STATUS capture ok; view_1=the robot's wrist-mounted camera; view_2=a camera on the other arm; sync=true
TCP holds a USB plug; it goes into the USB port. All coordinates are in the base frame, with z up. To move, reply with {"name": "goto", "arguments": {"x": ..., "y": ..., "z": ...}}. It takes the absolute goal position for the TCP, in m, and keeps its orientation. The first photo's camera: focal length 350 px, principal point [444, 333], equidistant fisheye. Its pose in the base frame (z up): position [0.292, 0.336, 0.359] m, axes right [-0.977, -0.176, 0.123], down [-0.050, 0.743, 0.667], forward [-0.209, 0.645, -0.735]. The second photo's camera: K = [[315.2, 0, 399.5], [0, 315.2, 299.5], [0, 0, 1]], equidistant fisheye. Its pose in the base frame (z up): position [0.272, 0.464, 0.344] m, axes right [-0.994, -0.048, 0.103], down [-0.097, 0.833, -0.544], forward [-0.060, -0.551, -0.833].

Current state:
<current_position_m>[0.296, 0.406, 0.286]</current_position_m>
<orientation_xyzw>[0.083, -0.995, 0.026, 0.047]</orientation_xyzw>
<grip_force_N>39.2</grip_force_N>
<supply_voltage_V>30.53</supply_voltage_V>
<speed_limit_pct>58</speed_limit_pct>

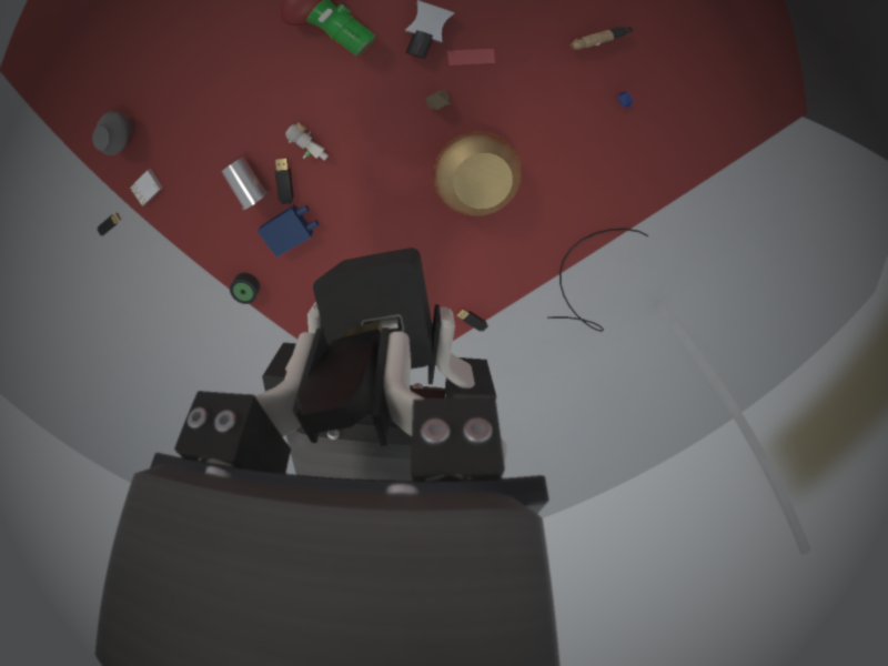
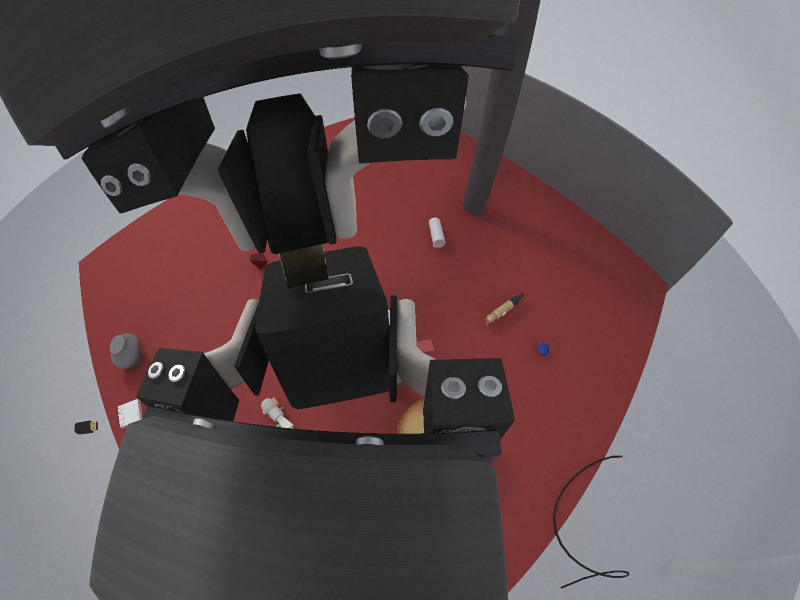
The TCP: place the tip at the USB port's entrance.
{"name": "goto", "arguments": {"x": 0.290, "y": 0.405, "z": 0.284}}
